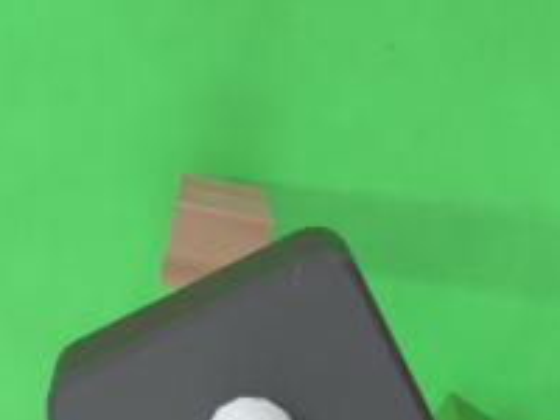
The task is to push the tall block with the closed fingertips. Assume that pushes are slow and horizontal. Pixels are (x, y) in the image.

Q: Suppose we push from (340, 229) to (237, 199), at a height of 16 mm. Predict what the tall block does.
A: It slides, and turns counterclockwise by about 30° (seen from above).
